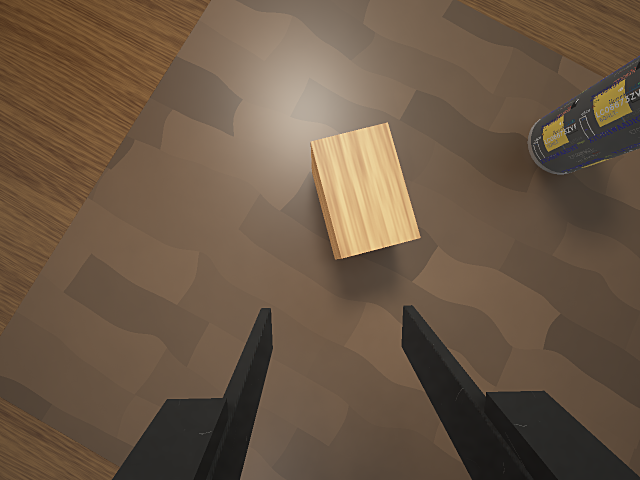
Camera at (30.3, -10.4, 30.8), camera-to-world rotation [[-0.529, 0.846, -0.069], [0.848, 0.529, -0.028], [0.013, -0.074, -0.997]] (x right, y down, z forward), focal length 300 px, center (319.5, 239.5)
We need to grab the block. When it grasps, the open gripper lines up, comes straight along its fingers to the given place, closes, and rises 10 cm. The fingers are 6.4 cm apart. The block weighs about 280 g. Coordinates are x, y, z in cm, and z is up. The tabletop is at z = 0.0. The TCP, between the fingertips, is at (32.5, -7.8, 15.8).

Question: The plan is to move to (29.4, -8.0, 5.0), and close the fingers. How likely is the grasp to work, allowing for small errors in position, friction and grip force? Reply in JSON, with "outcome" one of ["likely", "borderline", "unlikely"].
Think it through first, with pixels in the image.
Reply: Open fingertips: (308, 268) and (382, 267)
Their height above the table: 5.0 cm
Way in: clear.
The fingers overlap it by 0.8 cm from their tips.
They only catch its edge, so the first finger pushes it aside.
Answer: {"outcome": "unlikely"}

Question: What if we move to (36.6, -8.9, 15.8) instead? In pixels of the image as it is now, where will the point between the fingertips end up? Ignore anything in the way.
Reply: (273, 388)

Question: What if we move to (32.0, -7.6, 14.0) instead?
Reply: (342, 314)
